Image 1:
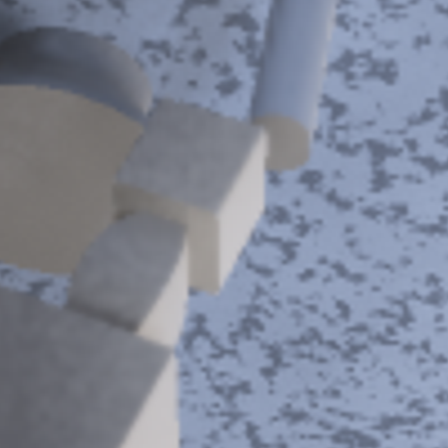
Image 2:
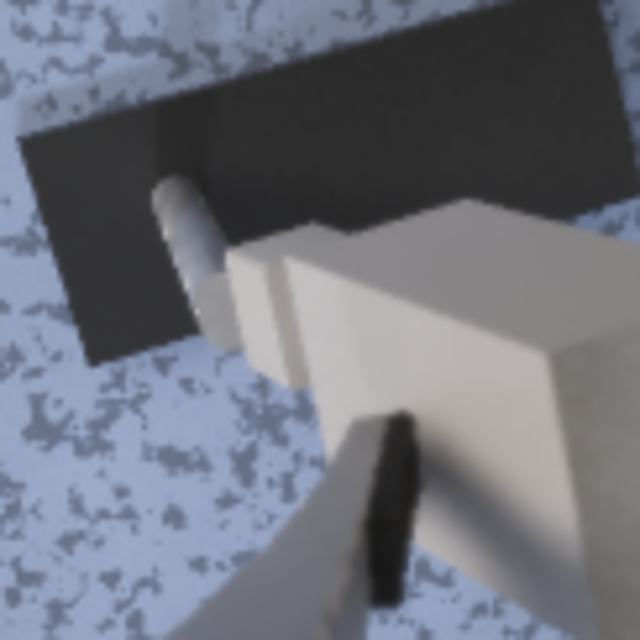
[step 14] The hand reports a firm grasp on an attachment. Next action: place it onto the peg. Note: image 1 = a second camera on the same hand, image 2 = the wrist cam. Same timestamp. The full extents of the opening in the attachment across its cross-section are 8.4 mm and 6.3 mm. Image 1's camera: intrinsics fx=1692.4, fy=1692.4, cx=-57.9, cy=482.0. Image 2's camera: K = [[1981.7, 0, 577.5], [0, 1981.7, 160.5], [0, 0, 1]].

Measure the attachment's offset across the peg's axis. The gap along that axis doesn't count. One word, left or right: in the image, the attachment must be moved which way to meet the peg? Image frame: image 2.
left
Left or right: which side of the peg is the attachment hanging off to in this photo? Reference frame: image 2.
right
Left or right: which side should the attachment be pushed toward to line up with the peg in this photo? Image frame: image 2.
left
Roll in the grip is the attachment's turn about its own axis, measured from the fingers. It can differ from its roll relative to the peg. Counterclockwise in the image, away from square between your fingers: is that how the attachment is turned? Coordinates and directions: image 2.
Yes
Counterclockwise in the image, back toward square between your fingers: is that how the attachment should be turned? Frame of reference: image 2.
No
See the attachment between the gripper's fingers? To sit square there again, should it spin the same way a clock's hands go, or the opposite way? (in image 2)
It should spin the same way as a clock's hands, by 9.3°.
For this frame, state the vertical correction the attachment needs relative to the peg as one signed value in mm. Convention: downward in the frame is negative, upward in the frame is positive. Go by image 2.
-1.5 mm
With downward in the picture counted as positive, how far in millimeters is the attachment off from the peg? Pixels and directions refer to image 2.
-1.5 mm
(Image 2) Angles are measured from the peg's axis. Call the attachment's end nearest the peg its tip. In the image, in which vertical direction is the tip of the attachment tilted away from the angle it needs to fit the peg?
Down
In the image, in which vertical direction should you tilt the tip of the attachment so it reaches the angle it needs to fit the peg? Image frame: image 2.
Up
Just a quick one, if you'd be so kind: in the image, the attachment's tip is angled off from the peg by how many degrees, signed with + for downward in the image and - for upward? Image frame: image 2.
+2.2°
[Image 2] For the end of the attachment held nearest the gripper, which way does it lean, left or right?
right
